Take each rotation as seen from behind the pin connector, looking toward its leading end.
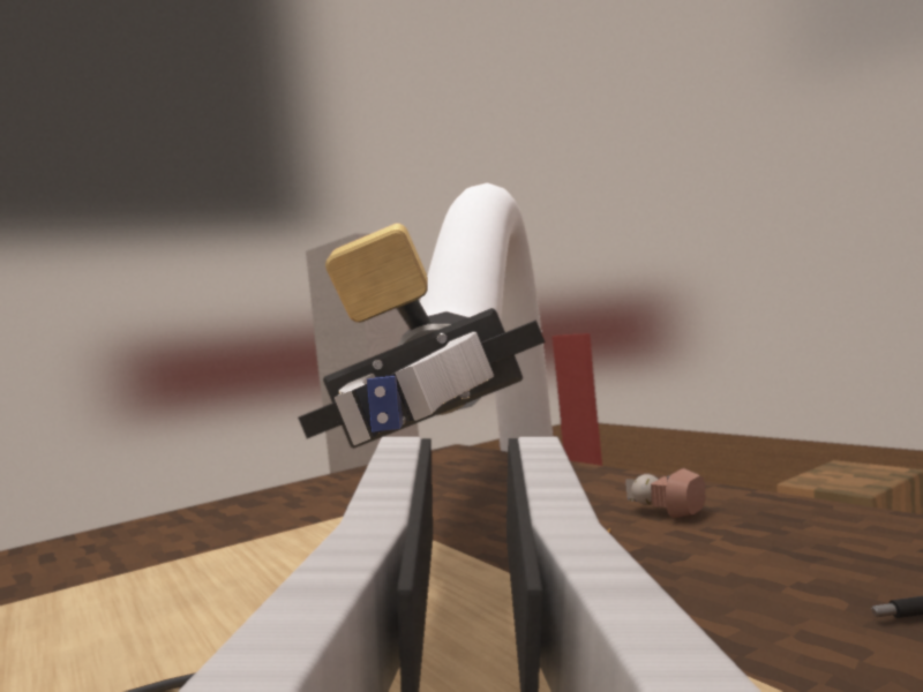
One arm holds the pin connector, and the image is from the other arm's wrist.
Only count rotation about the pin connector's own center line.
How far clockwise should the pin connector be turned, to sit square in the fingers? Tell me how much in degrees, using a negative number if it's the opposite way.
16.0
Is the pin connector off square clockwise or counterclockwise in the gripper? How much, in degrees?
Counterclockwise, 16.0°
